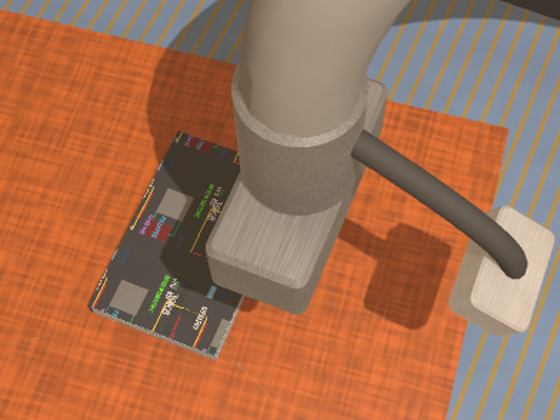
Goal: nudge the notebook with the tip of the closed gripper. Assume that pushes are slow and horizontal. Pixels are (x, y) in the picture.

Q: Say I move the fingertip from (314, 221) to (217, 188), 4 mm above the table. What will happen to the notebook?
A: It slides, and turns counterclockwise by about 25° (seen from above).
